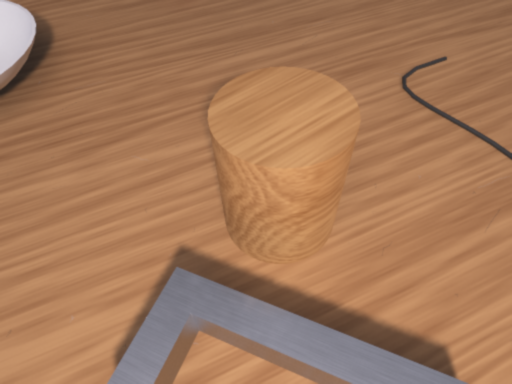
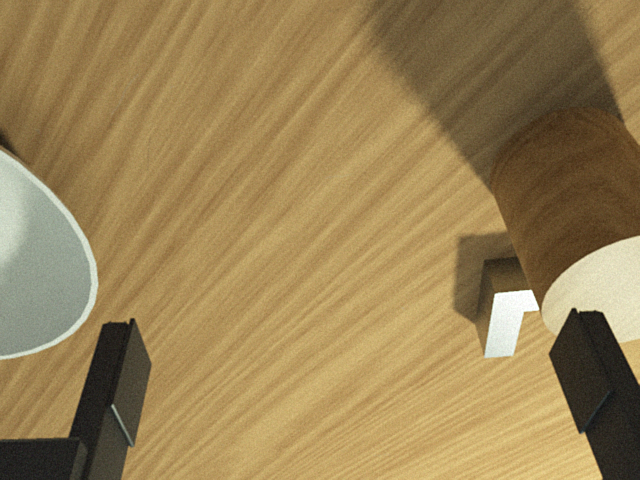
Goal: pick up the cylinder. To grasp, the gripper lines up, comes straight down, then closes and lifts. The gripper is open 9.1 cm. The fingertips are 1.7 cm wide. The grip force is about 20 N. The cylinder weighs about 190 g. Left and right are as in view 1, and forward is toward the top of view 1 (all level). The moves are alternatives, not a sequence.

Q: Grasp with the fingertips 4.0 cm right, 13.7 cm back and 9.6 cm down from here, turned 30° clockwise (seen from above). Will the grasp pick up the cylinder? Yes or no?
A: No

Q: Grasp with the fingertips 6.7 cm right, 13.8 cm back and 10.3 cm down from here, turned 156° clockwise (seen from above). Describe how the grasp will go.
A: It's held firmly, and lifts cleanly.

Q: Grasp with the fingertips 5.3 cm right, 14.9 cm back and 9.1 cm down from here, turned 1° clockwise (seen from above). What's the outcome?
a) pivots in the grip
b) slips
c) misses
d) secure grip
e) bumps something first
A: b

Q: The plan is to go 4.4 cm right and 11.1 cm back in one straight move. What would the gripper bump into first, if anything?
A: Nothing

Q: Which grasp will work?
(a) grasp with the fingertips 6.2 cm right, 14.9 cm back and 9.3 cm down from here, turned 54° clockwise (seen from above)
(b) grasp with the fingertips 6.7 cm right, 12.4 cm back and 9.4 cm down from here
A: (b)

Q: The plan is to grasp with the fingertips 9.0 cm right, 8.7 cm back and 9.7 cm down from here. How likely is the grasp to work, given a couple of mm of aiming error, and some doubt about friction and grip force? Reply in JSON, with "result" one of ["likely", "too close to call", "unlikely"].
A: {"result": "unlikely"}
